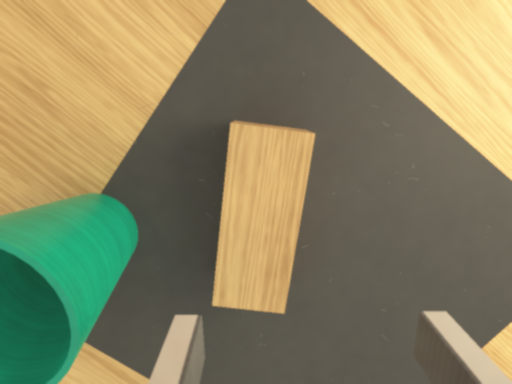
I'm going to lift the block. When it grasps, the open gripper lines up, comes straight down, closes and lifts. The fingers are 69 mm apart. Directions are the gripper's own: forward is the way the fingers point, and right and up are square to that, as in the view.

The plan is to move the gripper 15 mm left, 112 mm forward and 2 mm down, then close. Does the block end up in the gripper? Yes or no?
Yes

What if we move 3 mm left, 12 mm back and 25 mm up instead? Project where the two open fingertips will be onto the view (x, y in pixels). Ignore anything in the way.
(179, 290) and (438, 286)

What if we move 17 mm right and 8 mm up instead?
(253, 313) and (471, 310)

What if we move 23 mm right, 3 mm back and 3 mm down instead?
(273, 350) and (490, 347)

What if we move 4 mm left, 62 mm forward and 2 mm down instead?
(215, 255) and (348, 253)

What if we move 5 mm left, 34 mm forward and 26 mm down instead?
(207, 332) and (360, 330)

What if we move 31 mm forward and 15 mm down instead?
(217, 314) and (376, 312)

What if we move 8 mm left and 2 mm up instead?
(179, 330) and (392, 328)
